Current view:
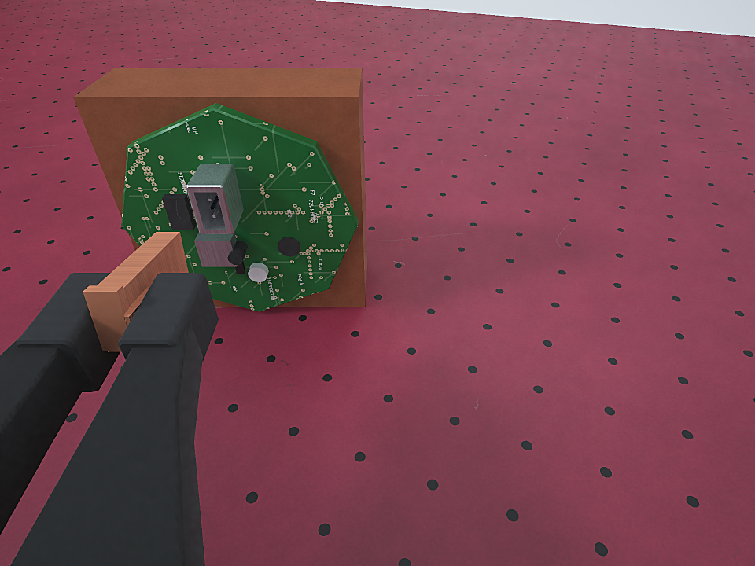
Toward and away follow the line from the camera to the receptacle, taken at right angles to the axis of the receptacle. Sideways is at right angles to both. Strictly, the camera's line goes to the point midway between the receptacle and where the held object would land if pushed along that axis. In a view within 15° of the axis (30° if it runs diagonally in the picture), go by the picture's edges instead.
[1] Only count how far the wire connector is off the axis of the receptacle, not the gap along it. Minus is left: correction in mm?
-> 2.7 mm
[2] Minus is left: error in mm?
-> -2.7 mm
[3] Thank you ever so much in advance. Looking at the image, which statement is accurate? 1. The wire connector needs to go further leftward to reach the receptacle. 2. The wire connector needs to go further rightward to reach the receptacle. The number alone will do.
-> 2
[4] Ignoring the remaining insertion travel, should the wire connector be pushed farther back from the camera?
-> Yes.
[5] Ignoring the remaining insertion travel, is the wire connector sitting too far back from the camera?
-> No.
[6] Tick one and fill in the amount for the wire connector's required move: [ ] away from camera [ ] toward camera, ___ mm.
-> Away from camera, 2.0 mm
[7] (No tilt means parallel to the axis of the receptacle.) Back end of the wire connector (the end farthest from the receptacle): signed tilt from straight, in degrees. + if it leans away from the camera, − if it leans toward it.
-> -9°
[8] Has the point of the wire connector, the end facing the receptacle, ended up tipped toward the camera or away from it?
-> Away from it
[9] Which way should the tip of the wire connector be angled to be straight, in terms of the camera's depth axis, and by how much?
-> Toward the camera, 9°
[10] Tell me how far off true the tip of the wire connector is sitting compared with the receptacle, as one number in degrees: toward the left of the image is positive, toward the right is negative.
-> -7°
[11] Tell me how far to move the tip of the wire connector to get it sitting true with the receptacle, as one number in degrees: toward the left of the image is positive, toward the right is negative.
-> 7°
